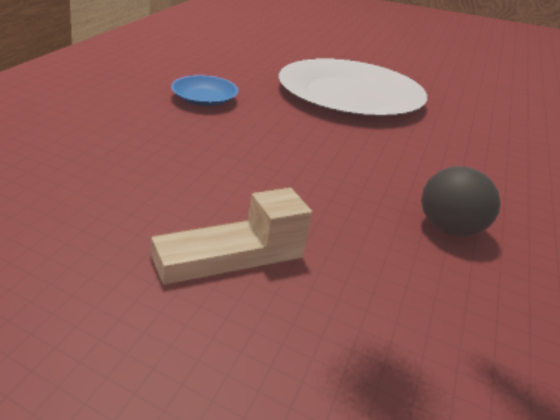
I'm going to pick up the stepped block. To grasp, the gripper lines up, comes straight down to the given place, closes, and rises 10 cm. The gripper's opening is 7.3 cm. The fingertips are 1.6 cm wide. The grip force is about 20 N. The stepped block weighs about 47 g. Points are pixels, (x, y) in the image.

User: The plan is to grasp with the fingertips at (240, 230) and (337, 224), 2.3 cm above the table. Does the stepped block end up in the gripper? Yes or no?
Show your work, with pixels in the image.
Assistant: Way in: clear.
The fingers overlap it by 1.8 cm from their tips.
Width at the pads: 3.3 cm
Once gripped, the pads press on it head-on.
Weight: about 47 g
Center of mass: (243, 237), 2.7 cm horizontally from the middle of where it's gripped
The pads can hold that.
Answer: Yes
